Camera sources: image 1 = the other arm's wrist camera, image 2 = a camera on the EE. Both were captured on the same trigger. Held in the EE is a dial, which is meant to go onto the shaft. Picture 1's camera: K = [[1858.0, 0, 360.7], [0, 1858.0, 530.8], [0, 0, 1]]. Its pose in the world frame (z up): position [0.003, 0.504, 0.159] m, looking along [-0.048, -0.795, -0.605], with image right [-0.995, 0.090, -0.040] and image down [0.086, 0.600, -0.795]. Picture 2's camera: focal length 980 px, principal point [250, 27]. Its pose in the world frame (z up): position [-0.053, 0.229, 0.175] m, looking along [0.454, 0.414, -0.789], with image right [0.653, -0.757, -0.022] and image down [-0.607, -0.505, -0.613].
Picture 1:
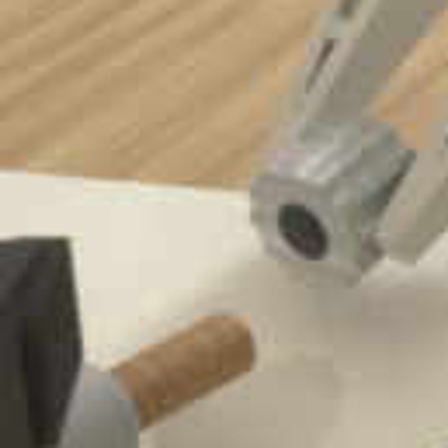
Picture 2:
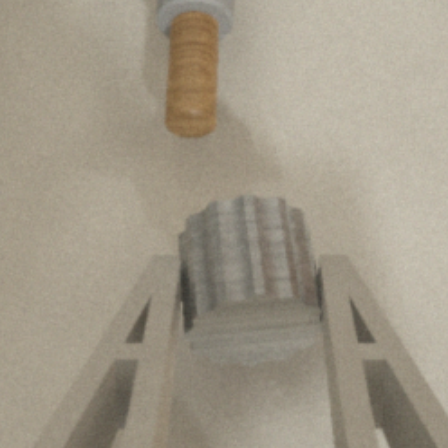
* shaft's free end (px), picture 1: [235, 340]
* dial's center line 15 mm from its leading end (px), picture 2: [254, 323]
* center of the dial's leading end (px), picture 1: [302, 231]
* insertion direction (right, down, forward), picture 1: [-0.69, 0.46, -0.55]
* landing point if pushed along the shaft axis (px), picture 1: [185, 292]
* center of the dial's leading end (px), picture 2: [243, 233]
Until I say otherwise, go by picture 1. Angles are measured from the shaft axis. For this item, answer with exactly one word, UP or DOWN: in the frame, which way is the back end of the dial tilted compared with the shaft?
UP
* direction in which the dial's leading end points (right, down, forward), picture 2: [-0.11, -0.70, 0.71]
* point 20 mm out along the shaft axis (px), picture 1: [343, 281]
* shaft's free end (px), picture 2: [190, 126]
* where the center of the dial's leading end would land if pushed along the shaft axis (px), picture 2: [244, 113]
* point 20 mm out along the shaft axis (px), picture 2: [185, 235]
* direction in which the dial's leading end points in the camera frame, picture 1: [-0.60, 0.60, -0.53]
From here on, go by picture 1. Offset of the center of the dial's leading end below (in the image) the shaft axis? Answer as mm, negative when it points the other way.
-8.5
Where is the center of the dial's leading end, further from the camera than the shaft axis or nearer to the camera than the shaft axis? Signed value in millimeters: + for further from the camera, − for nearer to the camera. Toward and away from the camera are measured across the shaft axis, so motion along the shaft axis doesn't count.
5.1
